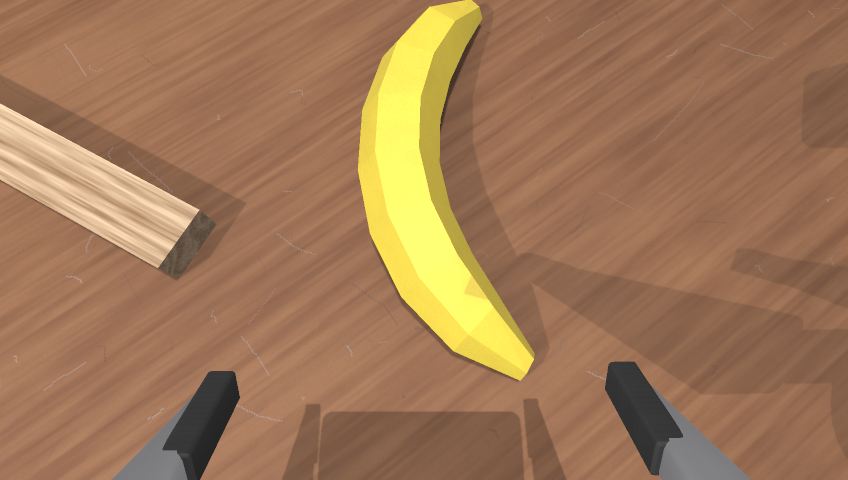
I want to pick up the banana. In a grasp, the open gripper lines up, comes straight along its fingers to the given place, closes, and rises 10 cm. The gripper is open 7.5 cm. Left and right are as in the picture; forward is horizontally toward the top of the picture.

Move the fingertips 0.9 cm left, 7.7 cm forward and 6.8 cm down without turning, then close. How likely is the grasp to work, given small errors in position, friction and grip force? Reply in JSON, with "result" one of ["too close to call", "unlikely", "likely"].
{"result": "too close to call"}

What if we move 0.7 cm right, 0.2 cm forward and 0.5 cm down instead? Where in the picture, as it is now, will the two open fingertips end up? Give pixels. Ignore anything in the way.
(278, 375) and (628, 367)

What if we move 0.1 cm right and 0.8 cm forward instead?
(245, 342) and (604, 334)

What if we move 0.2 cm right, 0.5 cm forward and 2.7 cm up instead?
(191, 346) and (674, 335)

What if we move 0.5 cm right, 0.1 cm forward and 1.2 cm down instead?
(278, 380) and (606, 372)

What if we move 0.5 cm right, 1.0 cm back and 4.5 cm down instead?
(307, 426) and (570, 419)

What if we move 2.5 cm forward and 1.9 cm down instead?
(275, 285) and (569, 279)
